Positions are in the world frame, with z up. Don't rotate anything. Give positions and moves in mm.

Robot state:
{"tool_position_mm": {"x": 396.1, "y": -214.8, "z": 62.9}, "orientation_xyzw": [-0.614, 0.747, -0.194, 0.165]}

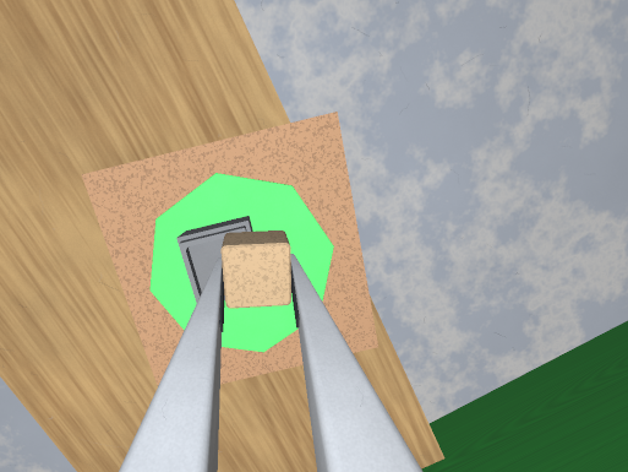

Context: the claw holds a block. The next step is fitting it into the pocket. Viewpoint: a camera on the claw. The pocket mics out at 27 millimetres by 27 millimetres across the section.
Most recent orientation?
[-0.614, 0.747, -0.194, 0.165]
